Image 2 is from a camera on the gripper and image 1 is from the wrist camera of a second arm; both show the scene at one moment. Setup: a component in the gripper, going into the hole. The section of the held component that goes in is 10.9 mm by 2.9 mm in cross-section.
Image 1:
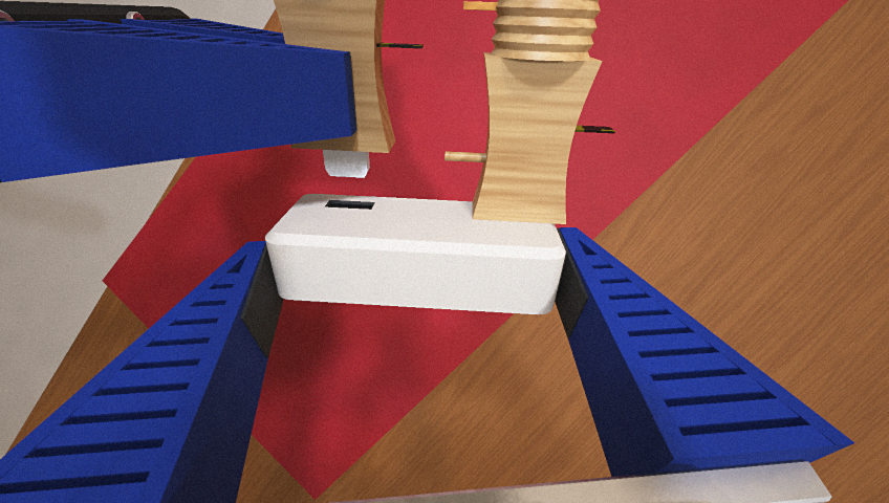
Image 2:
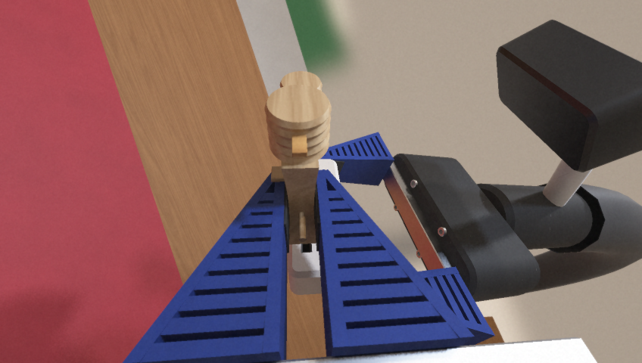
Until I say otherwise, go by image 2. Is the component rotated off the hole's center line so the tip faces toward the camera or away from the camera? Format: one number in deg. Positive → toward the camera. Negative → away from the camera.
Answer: 0

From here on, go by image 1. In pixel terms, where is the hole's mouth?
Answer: (350, 204)

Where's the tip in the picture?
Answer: (348, 175)

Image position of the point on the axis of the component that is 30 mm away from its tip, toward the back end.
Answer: (335, 45)

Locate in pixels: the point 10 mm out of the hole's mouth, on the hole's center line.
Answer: (346, 168)

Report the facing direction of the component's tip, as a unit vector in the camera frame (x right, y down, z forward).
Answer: [-0.04, 0.85, 0.52]

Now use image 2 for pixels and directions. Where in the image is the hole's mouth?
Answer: (306, 239)

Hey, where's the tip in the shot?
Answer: (302, 229)

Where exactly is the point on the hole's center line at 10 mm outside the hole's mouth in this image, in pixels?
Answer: (305, 226)

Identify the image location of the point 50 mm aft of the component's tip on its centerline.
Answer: (298, 127)

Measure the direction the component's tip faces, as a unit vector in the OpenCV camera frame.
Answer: [-0.03, 0.70, 0.71]

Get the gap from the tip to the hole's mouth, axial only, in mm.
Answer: 7.7 mm

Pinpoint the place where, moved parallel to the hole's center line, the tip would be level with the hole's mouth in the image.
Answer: (302, 239)

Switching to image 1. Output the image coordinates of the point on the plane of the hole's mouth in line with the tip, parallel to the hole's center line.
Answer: (351, 202)
